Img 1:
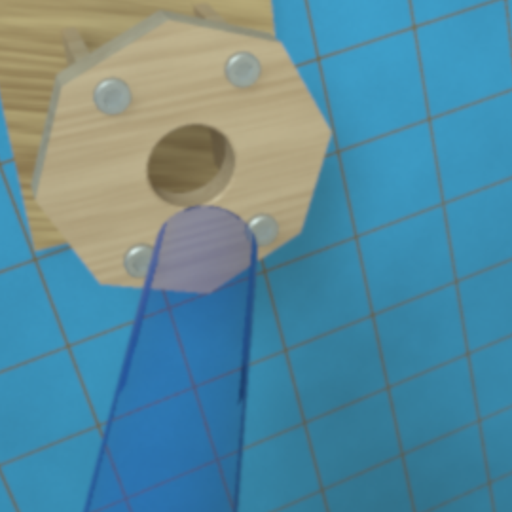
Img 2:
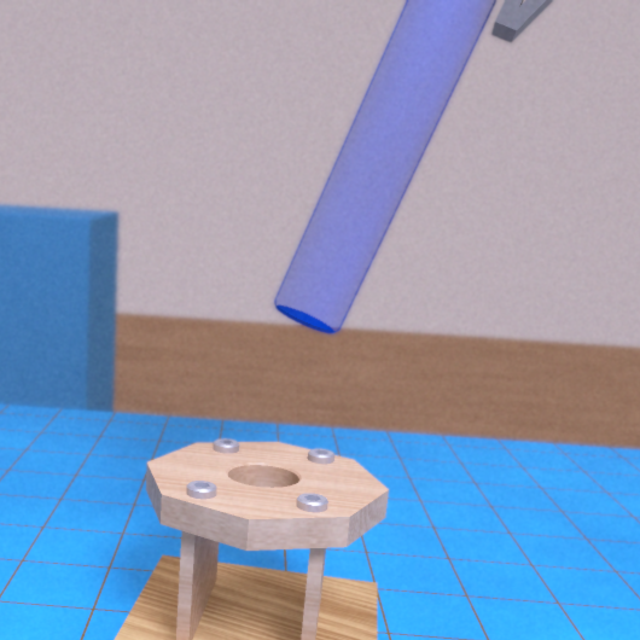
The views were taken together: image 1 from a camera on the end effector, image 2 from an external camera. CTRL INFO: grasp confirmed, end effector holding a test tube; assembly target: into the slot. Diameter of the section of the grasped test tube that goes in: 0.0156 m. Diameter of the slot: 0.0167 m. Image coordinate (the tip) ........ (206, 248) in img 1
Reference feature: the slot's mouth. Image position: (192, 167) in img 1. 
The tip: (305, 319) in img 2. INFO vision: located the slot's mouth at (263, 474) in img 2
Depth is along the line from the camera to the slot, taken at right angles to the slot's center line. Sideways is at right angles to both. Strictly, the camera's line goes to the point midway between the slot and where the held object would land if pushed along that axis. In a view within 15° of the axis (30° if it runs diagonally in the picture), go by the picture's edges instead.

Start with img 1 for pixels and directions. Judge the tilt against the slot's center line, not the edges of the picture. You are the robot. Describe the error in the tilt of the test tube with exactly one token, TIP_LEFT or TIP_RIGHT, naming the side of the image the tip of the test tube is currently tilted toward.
TIP_RIGHT
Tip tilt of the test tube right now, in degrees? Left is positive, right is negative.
-18°
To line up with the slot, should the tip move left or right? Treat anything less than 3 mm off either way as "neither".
Right
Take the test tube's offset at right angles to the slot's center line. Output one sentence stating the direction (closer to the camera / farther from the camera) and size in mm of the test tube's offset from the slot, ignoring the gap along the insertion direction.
The test tube is 6.4 mm closer to the camera.
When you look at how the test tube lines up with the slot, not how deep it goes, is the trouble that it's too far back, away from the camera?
No
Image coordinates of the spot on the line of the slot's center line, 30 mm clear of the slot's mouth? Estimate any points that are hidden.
(238, 240)
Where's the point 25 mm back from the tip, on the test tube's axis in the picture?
(190, 342)
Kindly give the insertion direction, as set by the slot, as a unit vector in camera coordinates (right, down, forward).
[-0.36, -0.36, 0.86]
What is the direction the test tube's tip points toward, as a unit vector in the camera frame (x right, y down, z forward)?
[-0.03, -0.38, 0.92]
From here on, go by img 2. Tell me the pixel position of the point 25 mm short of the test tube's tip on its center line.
(355, 209)
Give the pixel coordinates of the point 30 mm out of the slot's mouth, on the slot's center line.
(273, 347)
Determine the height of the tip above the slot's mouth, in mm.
37.5
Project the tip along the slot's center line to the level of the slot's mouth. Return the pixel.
(290, 483)
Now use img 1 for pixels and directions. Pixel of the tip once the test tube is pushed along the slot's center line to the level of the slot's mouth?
(154, 154)
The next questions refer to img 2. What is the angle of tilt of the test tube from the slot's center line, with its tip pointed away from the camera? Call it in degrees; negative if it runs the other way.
3
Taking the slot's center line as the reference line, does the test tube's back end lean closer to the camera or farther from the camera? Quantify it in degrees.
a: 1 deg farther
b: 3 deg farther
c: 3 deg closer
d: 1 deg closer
c
